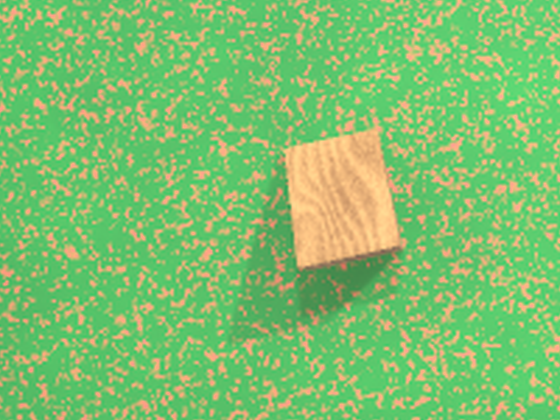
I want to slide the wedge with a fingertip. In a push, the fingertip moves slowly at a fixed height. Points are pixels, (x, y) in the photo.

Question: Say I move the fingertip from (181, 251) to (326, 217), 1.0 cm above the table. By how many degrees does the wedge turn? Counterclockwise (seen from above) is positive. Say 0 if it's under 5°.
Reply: 0
